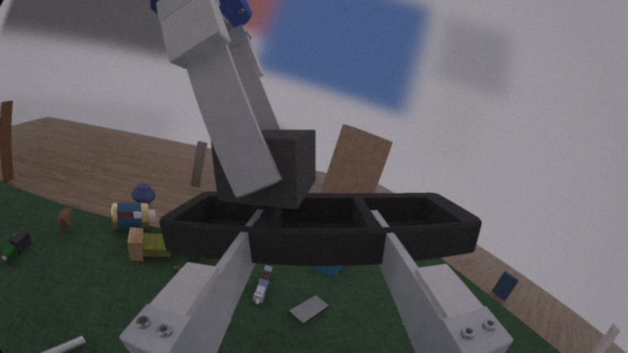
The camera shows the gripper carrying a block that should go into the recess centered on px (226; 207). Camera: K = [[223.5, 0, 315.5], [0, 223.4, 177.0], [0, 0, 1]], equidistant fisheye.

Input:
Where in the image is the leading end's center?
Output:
(271, 190)
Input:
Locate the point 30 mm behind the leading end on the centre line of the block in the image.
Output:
(268, 143)
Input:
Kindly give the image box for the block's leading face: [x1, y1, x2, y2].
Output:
[220, 177, 314, 209]
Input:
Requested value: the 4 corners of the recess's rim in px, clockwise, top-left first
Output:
(171, 219), (208, 195), (272, 197), (253, 226)
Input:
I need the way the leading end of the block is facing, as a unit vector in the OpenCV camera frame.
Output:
[0.00, 0.95, 0.30]
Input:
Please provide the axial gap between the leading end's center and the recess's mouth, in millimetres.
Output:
12.9 mm
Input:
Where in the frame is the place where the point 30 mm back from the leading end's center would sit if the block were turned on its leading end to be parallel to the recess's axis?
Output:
(269, 142)
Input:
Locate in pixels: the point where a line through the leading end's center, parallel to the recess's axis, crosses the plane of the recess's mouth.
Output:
(272, 209)
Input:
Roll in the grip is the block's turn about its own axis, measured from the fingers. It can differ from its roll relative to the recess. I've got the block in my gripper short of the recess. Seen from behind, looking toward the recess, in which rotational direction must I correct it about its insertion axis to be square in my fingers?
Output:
Counter-clockwise
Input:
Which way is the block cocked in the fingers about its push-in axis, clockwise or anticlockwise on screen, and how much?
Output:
clockwise, 11°
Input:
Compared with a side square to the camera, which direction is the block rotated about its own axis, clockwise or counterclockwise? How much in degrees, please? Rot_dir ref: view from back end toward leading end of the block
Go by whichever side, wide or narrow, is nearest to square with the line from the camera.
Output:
Clockwise, 24°
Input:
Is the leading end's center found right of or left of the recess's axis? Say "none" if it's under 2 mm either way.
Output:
Right
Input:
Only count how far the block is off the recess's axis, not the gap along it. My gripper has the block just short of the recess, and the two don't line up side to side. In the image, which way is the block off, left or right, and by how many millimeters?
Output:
Right, 30.7 mm
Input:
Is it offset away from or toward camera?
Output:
Toward
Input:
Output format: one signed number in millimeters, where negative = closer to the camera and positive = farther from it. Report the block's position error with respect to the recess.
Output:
-10.5
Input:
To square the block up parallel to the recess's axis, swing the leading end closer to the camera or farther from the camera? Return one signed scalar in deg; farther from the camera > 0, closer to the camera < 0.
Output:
-5
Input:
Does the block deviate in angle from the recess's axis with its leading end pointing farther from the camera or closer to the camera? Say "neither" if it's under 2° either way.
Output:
Farther
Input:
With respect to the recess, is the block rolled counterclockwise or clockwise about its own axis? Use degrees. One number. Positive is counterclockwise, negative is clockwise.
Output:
-11
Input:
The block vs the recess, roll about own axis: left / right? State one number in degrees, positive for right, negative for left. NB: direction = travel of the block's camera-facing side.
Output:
-11
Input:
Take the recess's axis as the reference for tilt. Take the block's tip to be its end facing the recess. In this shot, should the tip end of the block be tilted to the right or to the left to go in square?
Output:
It should be tilted to the left.
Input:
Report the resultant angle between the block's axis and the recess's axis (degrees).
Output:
6°
